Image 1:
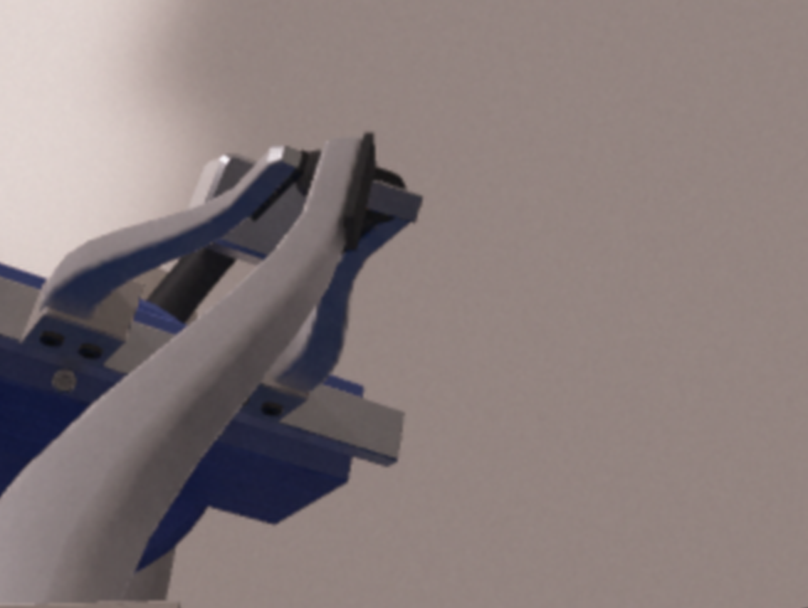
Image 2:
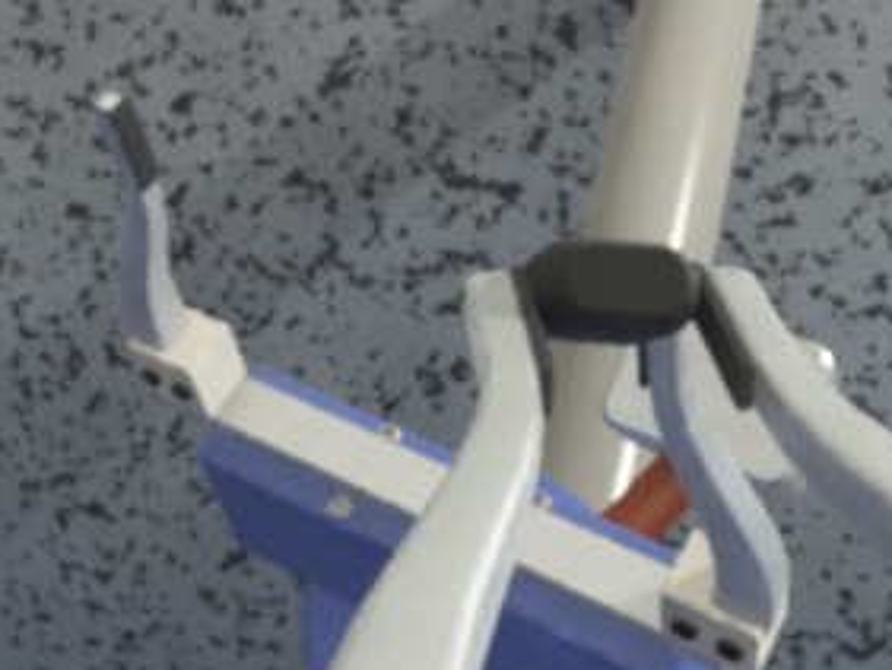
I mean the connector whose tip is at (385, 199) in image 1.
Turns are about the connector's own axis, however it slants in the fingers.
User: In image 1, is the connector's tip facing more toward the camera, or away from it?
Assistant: toward
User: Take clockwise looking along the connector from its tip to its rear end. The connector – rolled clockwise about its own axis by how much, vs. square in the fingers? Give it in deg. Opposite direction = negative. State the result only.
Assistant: -5.1
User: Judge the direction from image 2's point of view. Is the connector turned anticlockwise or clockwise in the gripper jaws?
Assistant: clockwise
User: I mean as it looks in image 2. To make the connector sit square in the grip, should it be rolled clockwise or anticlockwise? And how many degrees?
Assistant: anticlockwise, 5.1 degrees
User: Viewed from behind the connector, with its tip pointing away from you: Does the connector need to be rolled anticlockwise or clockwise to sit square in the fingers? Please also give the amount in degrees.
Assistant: anticlockwise, 5.1 degrees
